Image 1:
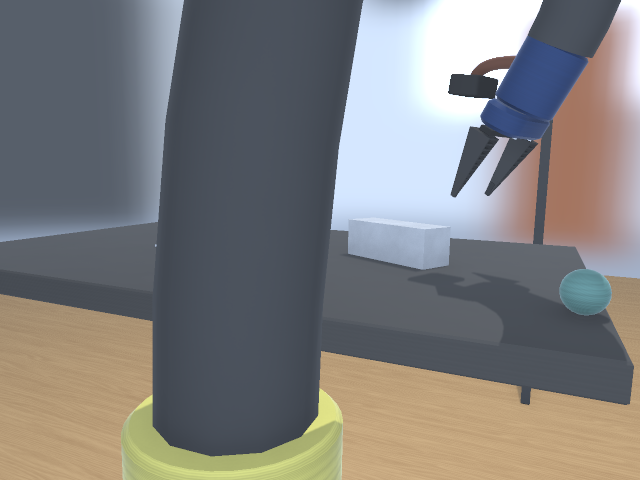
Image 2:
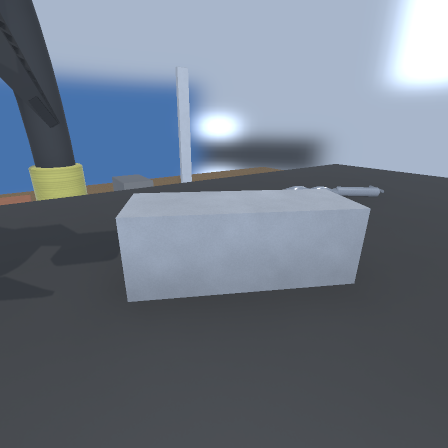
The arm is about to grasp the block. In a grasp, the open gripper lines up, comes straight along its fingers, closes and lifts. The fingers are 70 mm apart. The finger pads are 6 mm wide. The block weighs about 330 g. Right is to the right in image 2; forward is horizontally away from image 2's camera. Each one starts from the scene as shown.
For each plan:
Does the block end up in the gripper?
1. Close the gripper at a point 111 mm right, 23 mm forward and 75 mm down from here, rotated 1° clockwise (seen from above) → Yes.
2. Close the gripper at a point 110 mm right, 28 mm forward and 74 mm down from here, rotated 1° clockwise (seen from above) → Yes.
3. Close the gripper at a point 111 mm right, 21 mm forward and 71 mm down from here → Yes.
